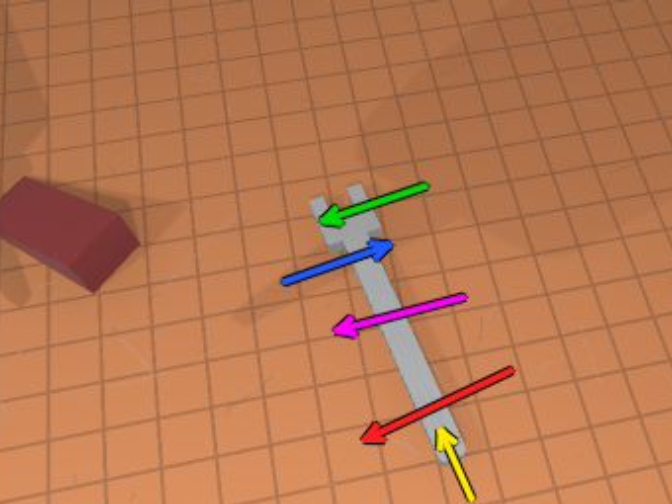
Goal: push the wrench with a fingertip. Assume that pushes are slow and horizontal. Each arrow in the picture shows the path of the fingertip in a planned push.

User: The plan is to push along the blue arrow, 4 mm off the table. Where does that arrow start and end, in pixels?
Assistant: From [284, 281] to [388, 245]

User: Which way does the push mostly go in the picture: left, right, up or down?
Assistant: right

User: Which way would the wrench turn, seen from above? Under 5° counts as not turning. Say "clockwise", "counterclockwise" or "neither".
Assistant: clockwise
